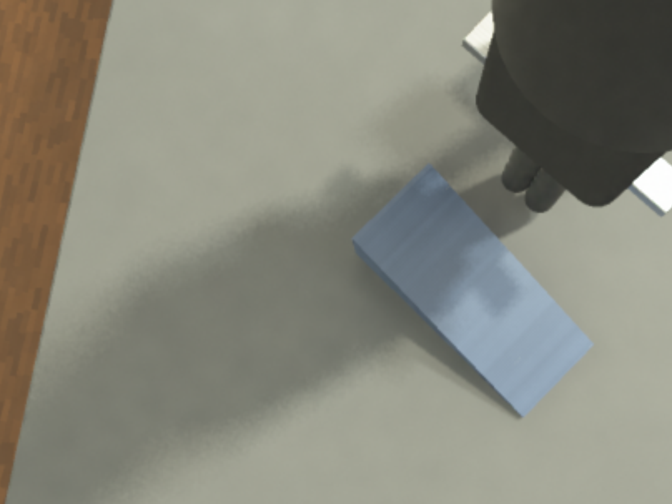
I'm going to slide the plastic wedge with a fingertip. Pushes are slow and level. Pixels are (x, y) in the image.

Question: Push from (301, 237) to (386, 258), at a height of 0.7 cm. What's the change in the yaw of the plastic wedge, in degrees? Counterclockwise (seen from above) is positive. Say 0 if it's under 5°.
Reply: 0

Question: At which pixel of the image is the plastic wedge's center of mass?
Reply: (452, 272)

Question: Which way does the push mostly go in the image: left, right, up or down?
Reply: right
